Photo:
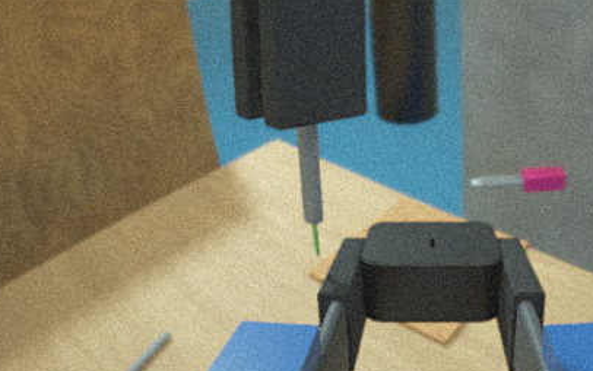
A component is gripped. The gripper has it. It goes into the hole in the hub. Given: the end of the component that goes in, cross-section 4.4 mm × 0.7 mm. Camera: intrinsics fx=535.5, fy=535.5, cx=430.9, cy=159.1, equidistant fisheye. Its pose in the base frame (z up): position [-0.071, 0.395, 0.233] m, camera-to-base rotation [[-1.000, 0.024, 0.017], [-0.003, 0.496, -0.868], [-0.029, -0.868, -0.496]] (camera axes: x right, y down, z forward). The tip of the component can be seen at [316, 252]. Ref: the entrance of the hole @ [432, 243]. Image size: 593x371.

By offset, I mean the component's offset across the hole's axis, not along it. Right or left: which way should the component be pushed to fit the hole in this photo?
It should be pushed to the right.
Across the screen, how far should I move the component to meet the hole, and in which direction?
26.4 mm to the right
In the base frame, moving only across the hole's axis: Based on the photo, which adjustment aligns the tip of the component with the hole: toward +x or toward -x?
-x
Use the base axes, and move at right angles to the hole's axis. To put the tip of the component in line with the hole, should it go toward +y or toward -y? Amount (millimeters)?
13.6 mm -y
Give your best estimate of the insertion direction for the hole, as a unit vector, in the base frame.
[0.03, 0.23, -0.97]
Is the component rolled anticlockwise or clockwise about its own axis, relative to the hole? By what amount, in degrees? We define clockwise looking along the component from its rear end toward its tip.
Can't tell exactly from this view: somewhere between 6.0° clockwise and 28.0° anticlockwise. A closer look or another angle would help.
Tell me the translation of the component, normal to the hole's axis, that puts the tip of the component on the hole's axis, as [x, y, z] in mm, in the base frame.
[-24.9, -13.6, -4.0]
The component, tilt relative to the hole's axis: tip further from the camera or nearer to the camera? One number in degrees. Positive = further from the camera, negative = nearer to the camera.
1.0
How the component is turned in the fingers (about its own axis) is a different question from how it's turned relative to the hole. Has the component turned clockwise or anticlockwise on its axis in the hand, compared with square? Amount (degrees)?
Can't tell exactly from this view: somewhere between 47.0° clockwise and 13.0° clockwise. A closer look or another angle would help.
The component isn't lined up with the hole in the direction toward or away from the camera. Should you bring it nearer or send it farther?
Farther
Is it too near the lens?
Yes
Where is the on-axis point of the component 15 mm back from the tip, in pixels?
[311, 187]
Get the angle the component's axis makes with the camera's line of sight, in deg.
63.3
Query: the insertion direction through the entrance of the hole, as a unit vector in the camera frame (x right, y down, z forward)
[0.00, 0.96, 0.28]
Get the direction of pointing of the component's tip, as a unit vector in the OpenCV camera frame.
[0.00, 0.95, 0.30]
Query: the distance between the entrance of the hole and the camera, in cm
12.9 cm
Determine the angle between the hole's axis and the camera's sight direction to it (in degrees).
64.8
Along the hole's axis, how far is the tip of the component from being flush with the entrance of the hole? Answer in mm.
4.1 mm
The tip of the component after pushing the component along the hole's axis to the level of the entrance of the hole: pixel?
[318, 268]
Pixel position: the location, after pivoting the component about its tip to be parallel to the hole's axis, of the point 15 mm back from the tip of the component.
[311, 186]
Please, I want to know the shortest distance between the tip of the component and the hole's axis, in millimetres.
28.6
